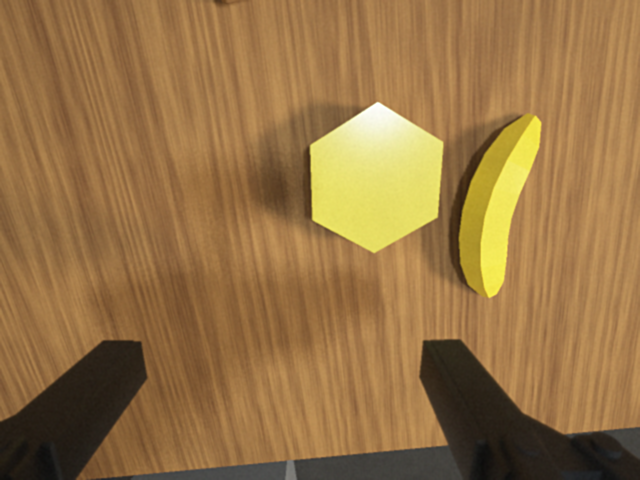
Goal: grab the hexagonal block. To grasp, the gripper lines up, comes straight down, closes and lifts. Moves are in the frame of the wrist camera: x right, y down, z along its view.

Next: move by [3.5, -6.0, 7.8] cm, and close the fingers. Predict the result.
It's held firmly, and lifts cleanly.

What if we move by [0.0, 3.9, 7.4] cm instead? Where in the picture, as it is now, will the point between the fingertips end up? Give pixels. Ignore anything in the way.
[298, 383]

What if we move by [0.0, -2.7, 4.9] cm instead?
[295, 259]
